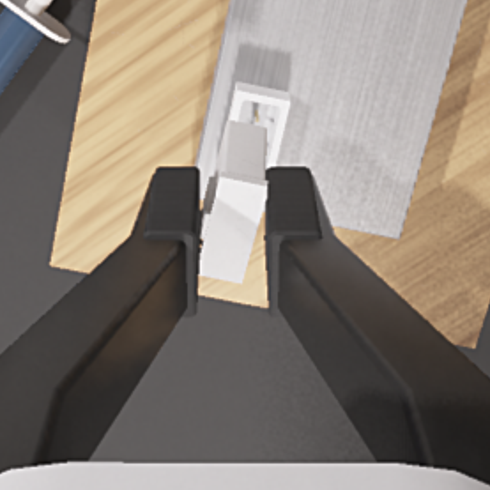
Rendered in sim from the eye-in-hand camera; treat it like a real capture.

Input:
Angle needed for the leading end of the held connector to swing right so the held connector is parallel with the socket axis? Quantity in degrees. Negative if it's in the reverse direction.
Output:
-3

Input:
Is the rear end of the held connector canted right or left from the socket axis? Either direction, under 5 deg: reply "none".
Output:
none
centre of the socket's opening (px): [251, 147]
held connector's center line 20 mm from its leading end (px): [232, 220]

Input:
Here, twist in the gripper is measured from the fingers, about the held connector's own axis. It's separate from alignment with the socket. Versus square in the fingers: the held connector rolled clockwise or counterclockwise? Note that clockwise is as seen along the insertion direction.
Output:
clockwise

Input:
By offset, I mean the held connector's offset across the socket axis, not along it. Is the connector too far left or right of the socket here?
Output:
left

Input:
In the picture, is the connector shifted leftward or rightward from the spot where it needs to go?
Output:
It's shifted leftward.

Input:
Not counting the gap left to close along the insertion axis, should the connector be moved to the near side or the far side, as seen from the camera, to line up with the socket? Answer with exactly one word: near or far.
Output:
far

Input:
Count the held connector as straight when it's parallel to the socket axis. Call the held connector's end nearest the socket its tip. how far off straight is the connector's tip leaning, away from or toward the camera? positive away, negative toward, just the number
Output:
-12°

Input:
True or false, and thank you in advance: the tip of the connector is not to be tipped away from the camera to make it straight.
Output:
False
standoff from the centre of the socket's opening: 21.7 mm
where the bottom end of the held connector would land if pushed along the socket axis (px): [236, 134]
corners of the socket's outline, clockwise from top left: [242, 98], [281, 107], [261, 194], [222, 186]
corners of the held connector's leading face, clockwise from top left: [227, 118], [268, 127], [245, 210], [206, 202]
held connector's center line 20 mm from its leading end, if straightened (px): [236, 201]

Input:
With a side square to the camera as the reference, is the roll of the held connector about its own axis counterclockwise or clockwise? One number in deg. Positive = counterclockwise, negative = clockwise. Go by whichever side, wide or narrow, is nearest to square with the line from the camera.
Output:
-9
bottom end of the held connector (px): [236, 165]
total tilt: 12 deg
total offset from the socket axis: 4.8 mm
